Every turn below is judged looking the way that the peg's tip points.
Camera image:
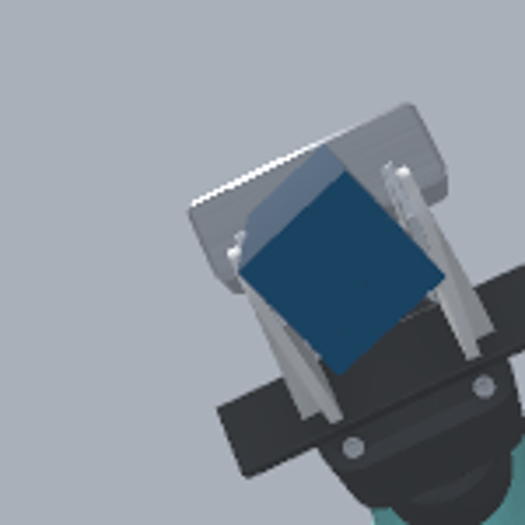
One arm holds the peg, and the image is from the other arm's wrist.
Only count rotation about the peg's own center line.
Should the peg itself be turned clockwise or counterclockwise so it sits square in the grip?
Counterclockwise

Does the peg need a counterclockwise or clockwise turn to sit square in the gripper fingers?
Counterclockwise
